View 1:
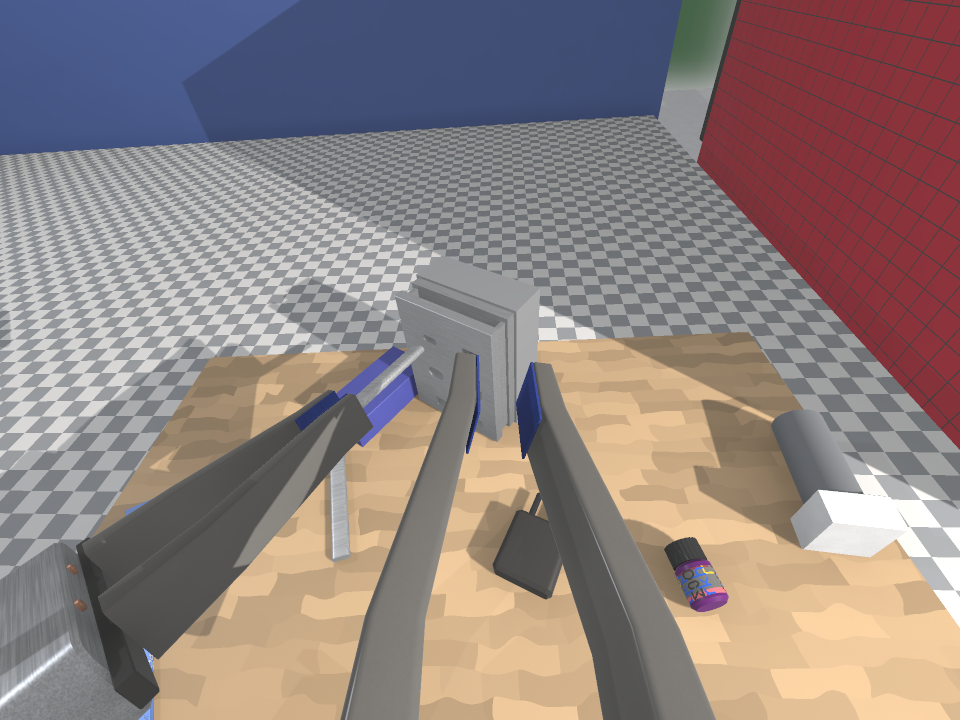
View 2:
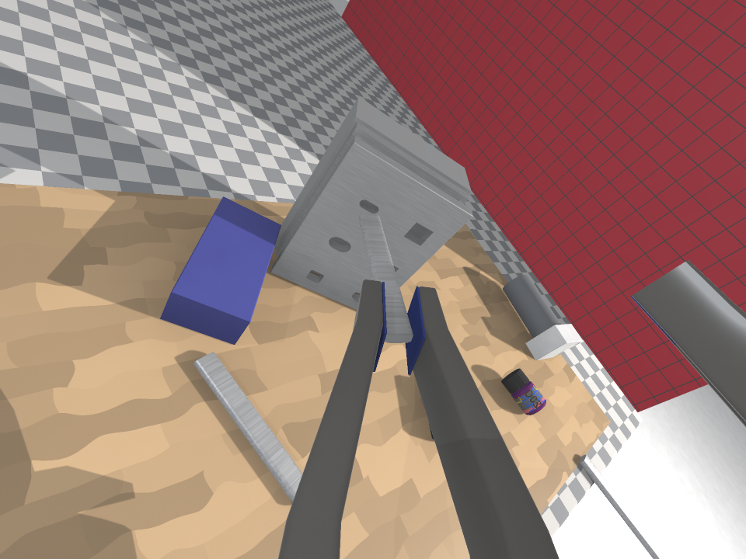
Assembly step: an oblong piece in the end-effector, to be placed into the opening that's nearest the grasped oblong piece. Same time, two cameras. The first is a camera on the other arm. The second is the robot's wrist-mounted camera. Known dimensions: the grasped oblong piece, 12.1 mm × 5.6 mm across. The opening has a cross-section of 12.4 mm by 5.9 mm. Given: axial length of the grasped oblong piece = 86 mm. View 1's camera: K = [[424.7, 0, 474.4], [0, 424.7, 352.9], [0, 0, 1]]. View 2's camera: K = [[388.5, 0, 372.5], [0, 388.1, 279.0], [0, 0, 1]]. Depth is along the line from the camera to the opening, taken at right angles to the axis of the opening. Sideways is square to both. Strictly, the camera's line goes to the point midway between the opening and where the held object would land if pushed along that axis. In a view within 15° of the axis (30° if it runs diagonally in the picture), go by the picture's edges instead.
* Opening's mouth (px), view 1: (429, 339)
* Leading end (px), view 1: (417, 349)
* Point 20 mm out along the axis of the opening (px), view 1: (411, 356)
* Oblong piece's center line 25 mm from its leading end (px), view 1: (395, 369)
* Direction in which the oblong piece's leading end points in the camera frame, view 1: [0.48, -0.53, 0.69]
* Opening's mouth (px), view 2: (368, 206)
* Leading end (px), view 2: (369, 218)
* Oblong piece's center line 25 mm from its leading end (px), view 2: (375, 245)
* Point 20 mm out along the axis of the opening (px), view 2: (367, 227)
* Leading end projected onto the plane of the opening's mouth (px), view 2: (369, 205)
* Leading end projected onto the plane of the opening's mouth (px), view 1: (429, 338)

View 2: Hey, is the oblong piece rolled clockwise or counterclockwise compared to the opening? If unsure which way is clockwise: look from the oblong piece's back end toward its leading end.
Counterclockwise

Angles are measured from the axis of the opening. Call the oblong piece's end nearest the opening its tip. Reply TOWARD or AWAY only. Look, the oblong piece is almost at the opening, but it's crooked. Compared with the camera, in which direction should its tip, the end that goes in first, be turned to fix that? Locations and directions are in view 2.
TOWARD

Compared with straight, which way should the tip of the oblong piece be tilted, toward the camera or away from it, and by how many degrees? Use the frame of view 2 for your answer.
Toward the camera, 3°

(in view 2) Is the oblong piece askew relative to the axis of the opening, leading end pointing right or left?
Left

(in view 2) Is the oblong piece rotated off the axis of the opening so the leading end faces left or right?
Left

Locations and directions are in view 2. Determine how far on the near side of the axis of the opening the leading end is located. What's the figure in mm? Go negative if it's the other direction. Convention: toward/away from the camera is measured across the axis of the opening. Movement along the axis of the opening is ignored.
+1

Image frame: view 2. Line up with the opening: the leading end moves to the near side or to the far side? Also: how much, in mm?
1 mm to the far side

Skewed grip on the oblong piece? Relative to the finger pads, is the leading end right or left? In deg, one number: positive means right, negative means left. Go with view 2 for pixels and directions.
-8
